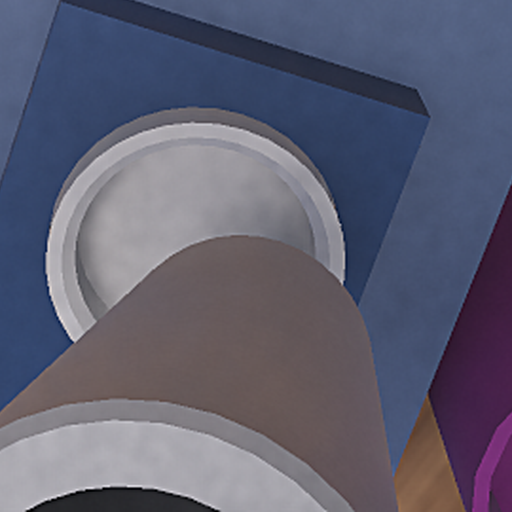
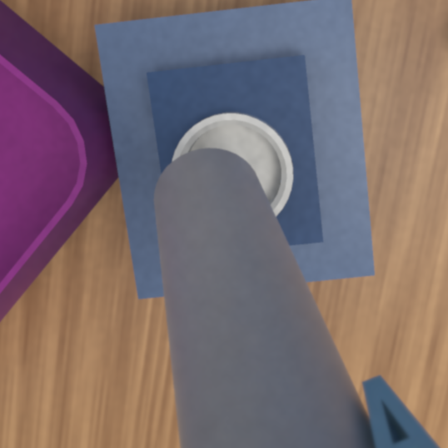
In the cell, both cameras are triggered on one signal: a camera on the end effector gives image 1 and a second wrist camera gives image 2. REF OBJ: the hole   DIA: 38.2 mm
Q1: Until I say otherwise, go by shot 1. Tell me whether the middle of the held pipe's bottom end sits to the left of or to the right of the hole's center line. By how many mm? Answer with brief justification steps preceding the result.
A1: Leading end at [242, 366], hole at [195, 264]
Gap along the axis ≈ 33.3 mm
Pushed straight in, it lands at [230, 264]
Its miss has a component of 35.1 px right
Scale that way ≈ 6.37 px/mm
Offset = 35.1 / 6.37 = 5.5 mm
Answer: Right, 5.5 mm
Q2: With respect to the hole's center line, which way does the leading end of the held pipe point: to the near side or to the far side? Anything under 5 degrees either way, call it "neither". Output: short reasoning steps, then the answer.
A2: If it were straight, the held pipe would be seen about 28° from end-on
It's seen about 9° from end-on
Its tail end leans 28 - 9 = 19° to the near side, so its leading end points to the far side
Answer: Far side
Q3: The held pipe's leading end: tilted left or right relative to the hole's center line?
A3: Right
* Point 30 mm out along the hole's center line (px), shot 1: [201, 355]
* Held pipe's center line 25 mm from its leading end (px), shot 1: [231, 399]
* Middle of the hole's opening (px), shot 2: [231, 174]
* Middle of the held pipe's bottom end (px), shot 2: [208, 197]
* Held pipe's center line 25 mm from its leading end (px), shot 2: [218, 234]
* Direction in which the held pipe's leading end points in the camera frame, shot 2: [-0.22, -0.43, 0.87]
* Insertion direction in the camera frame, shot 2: [0.01, -0.19, 0.98]
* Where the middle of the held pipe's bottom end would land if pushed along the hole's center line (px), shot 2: [218, 180]
